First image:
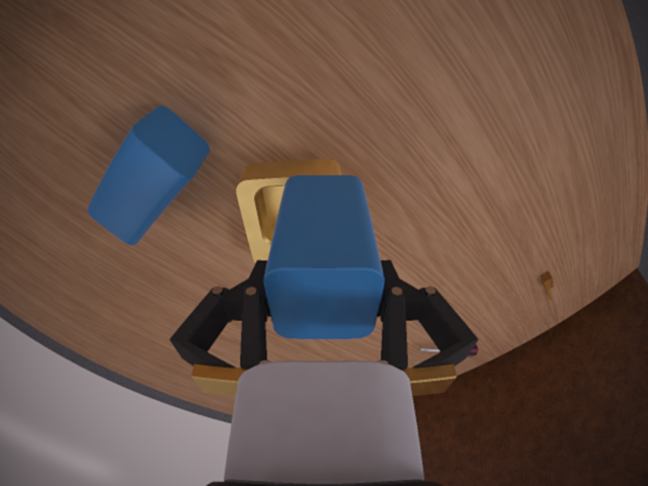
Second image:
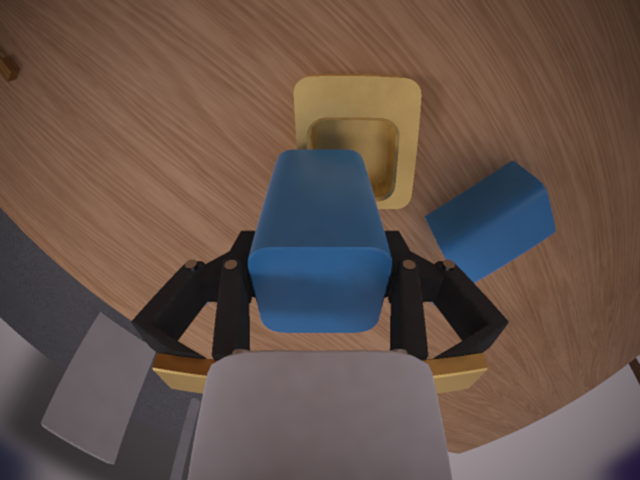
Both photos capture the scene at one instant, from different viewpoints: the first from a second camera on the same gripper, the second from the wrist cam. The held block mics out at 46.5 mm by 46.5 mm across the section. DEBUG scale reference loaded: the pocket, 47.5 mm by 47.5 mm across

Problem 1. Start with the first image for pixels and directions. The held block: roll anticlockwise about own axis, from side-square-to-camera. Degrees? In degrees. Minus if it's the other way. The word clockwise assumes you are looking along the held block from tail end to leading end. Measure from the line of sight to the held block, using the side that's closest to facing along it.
0.0

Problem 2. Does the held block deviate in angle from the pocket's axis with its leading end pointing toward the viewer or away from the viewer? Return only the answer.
Away

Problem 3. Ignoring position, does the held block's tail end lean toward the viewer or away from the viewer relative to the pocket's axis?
Toward

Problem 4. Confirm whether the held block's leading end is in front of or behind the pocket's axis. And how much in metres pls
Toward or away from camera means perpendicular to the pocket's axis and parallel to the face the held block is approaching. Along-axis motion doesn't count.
0.0136 m in front

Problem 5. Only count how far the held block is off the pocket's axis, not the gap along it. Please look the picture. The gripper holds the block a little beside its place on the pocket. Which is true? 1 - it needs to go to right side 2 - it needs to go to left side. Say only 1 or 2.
2

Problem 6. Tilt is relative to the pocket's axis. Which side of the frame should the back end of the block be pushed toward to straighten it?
Right

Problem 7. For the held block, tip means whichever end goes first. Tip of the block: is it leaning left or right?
Right.
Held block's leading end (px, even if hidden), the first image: (324, 208)
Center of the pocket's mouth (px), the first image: (295, 217)
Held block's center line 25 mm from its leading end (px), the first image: (324, 232)
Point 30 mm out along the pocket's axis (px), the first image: (293, 248)
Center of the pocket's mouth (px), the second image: (353, 161)
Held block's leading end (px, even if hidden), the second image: (320, 187)
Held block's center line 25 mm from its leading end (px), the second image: (319, 212)
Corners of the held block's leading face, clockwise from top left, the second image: (276, 150), (363, 150), (357, 220), (282, 220)
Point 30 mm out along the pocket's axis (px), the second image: (357, 183)
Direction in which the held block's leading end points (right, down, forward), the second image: [0.00, -0.63, 0.77]
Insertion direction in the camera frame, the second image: [0.03, -0.57, 0.82]
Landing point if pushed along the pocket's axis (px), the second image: (320, 181)
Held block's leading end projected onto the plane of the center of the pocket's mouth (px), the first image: (323, 200)

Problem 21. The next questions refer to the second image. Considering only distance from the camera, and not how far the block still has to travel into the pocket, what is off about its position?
It is too far from the camera

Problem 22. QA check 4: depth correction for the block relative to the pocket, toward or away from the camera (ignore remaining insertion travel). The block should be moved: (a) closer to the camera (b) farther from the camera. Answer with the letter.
a
